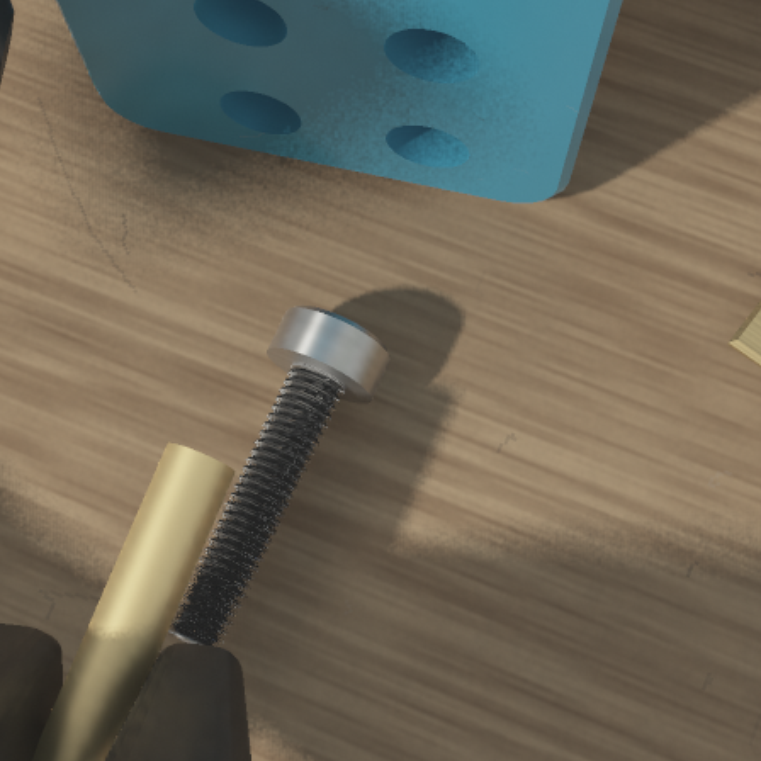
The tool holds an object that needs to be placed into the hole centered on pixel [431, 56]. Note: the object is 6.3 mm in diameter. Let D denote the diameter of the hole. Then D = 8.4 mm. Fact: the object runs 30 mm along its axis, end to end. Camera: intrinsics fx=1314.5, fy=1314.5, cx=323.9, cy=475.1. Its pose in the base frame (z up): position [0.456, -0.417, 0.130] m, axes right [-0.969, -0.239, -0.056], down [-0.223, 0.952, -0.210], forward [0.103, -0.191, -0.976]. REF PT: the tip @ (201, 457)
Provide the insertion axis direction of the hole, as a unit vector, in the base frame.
[0.00, -1.00, 0.00]
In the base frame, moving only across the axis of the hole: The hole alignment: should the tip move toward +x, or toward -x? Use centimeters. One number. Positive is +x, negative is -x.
-1.2
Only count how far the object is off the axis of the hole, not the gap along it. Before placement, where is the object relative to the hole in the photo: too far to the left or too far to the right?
It's too far to the left.
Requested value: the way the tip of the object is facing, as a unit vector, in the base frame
[-0.15, -0.99, 0.03]
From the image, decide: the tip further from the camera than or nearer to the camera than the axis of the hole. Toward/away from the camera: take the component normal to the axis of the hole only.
further
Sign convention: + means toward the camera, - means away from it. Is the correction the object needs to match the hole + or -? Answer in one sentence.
The correction is +.
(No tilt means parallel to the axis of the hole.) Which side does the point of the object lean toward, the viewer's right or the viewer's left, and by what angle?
The viewer's right, 8°
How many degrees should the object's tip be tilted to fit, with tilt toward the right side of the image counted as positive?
-8°
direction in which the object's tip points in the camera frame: [0.38, -0.91, 0.15]
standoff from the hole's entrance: 3.7 cm
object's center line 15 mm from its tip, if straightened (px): (155, 627)
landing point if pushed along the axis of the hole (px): (305, 72)
